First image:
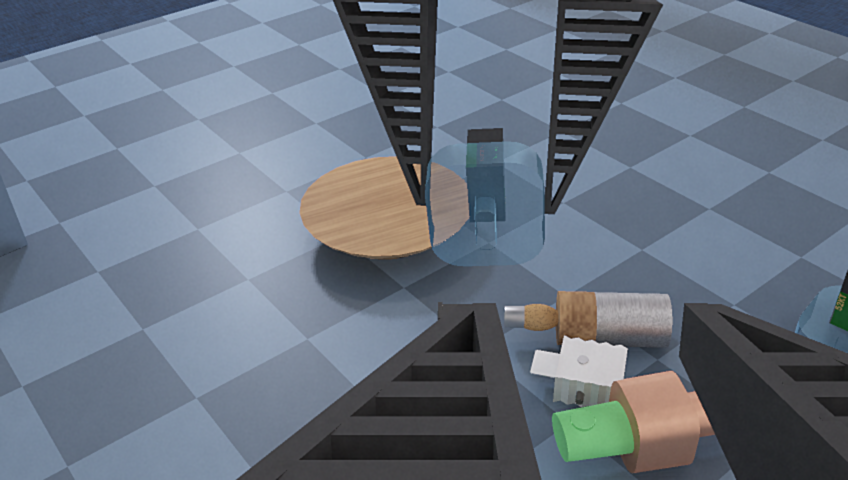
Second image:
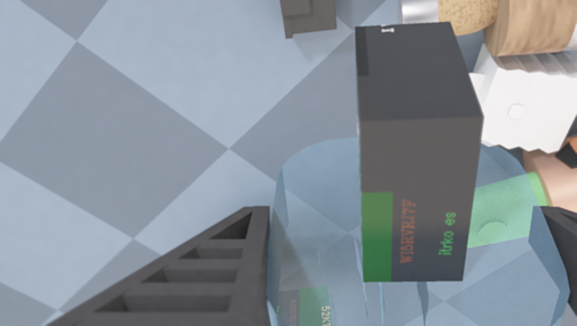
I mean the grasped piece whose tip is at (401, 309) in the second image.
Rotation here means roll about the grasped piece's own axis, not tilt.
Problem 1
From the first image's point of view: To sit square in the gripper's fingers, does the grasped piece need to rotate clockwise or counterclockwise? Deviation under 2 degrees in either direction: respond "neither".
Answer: clockwise
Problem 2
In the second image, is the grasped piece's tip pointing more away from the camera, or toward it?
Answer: away
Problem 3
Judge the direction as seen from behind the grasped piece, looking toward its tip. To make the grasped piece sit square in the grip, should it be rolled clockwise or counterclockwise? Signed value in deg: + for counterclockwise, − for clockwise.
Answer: 4
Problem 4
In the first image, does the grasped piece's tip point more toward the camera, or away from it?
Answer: toward
